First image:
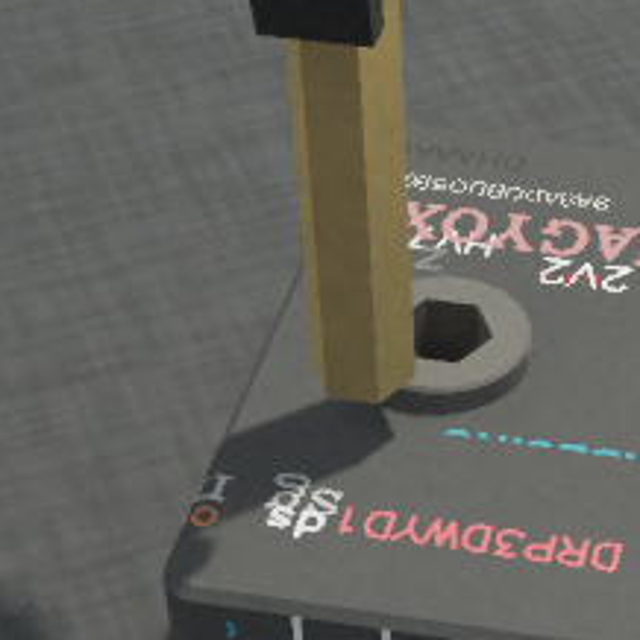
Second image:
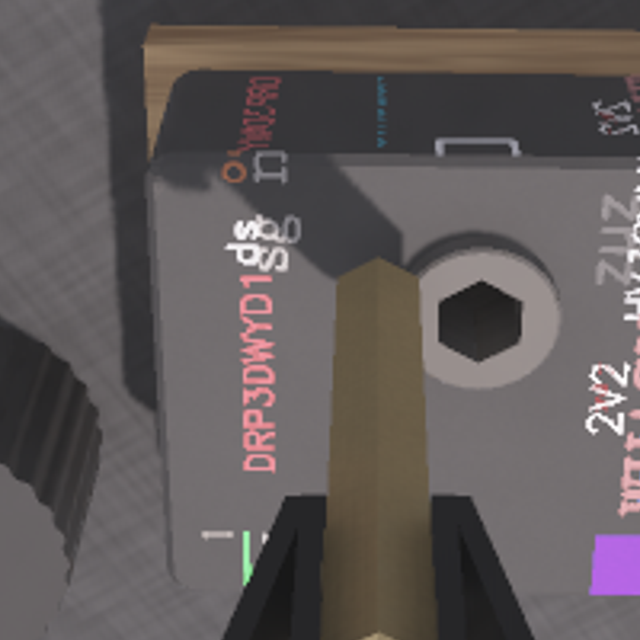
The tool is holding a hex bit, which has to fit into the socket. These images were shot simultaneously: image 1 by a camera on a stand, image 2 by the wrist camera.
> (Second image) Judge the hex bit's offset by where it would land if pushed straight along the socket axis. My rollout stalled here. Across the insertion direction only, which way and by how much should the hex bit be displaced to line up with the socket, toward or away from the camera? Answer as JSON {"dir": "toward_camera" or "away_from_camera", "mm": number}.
{"dir": "away_from_camera", "mm": 5.4}
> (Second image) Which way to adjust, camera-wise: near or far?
Far.
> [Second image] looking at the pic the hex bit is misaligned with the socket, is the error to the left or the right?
to the left
